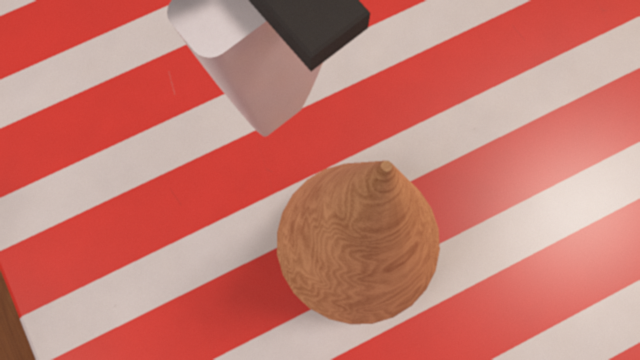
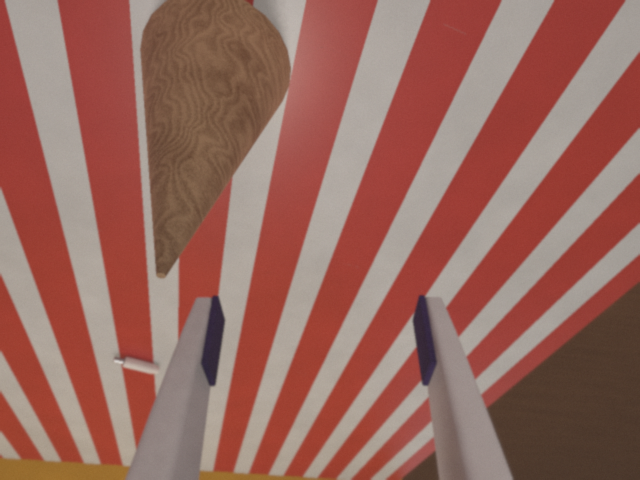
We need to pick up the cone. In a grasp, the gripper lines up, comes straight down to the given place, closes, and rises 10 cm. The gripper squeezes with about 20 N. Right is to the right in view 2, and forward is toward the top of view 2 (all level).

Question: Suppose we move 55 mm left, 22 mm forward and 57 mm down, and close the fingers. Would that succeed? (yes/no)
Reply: no

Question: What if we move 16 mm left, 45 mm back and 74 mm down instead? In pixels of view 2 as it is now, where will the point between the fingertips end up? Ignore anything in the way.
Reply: [283, 225]

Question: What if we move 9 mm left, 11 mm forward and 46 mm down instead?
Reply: [290, 171]

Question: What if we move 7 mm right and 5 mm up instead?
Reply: [342, 323]

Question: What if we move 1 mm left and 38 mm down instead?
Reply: [316, 212]

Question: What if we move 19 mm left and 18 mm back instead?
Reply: [258, 340]

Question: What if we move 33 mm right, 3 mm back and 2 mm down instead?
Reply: [432, 307]

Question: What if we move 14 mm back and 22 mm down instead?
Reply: [318, 276]
